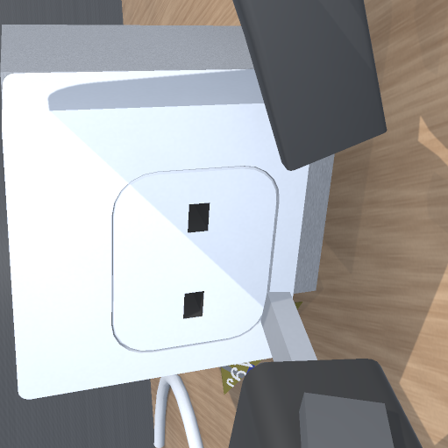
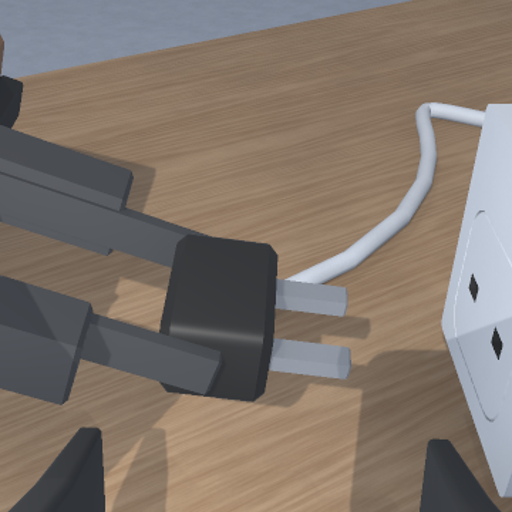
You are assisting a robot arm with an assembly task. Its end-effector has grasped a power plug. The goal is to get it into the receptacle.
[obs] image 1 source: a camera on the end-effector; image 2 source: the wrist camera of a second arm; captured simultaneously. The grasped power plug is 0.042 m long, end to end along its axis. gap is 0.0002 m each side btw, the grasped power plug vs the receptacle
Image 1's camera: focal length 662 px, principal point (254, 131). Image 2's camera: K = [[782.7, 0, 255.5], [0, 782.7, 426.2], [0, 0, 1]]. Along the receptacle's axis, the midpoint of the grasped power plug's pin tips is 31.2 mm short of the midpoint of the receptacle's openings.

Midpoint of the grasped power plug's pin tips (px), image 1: (263, 353)
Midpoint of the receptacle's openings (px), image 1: (196, 262)
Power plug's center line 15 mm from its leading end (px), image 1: (284, 423)
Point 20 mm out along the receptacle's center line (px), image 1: (222, 319)
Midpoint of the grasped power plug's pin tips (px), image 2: (347, 331)
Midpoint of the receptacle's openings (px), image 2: (484, 314)
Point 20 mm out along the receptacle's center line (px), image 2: (398, 315)
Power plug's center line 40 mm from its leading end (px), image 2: (175, 310)
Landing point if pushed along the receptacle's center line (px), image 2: (481, 330)
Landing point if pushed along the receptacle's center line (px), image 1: (215, 259)

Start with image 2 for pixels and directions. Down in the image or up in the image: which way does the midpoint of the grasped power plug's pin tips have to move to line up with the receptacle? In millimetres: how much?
Up, 4 mm

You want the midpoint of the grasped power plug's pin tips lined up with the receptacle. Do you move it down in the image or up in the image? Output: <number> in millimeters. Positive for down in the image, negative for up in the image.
-4

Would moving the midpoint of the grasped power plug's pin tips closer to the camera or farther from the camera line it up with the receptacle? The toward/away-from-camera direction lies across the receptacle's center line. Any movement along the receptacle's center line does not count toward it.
Closer

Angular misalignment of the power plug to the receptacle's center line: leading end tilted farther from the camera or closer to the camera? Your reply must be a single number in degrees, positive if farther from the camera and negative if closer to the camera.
0

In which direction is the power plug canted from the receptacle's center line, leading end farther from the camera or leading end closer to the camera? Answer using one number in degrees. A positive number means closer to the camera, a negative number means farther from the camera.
0

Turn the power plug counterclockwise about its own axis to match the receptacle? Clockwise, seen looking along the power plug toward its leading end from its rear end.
Yes
